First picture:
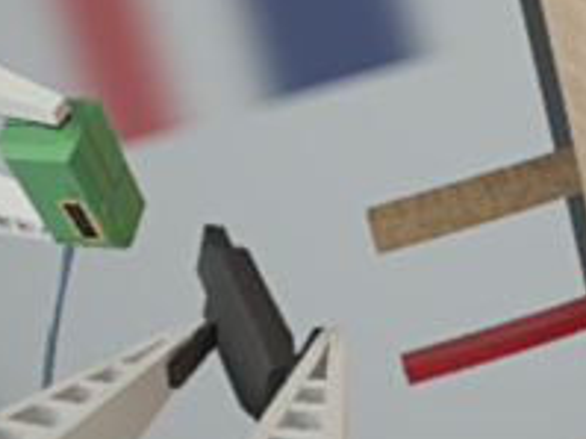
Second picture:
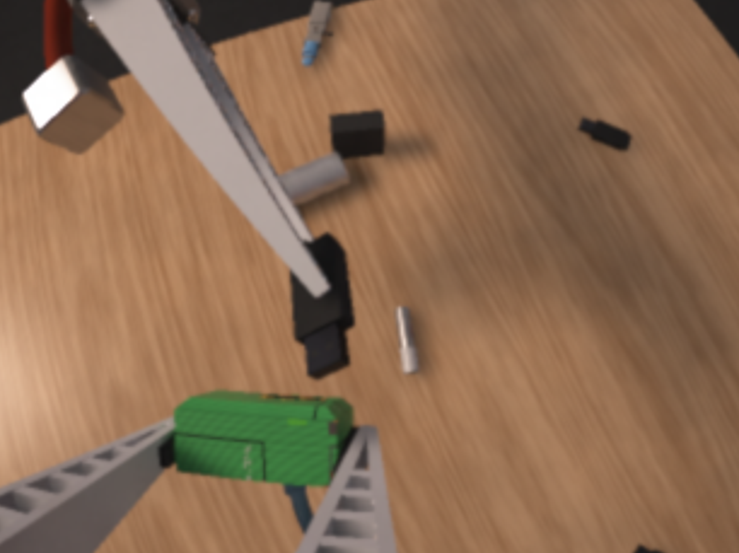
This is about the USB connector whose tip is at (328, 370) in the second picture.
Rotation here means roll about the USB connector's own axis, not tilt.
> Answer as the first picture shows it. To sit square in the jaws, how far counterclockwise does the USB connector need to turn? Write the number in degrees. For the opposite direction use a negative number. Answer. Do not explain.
22
